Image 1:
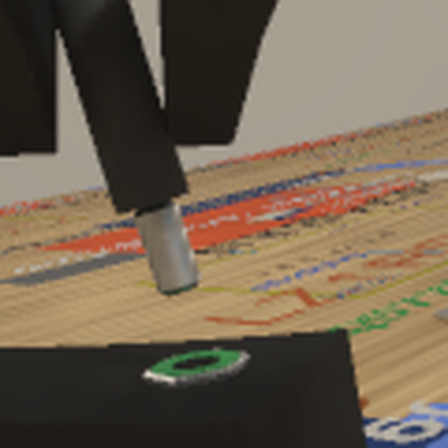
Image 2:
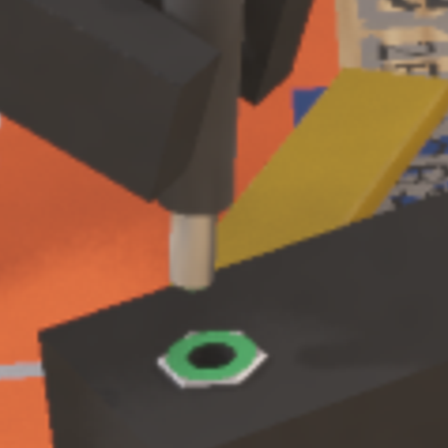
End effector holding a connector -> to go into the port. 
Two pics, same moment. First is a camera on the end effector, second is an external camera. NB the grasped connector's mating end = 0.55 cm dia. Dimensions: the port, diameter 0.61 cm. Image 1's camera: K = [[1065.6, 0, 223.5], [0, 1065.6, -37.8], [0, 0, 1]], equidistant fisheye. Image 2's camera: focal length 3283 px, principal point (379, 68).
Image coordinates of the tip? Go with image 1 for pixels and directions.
(181, 291)
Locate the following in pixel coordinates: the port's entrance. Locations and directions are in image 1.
(196, 363)
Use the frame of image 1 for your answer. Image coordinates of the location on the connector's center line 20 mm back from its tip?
(130, 131)
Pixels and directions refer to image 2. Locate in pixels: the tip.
(191, 283)
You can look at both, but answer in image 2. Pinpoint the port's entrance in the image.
(211, 356)
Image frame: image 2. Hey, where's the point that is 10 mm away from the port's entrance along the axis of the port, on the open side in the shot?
(204, 284)
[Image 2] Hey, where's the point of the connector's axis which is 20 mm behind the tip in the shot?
(198, 130)
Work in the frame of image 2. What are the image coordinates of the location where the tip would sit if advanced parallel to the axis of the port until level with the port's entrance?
(198, 351)
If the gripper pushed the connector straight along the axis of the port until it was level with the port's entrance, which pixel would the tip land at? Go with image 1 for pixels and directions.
(195, 367)
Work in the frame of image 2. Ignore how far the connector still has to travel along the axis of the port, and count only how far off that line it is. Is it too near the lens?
No
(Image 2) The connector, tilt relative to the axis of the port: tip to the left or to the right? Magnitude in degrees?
Left, 8°
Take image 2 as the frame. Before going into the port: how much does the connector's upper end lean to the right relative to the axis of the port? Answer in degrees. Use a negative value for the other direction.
8
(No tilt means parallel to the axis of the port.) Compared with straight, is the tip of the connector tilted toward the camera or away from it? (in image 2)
The tip is tilted 4° toward the camera.
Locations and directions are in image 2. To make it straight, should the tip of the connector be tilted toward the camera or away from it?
The tip should be tilted 4° away from the camera.
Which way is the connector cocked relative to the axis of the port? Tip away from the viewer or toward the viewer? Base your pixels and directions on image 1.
Toward
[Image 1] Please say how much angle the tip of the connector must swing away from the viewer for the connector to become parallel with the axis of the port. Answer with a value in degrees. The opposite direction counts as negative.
3
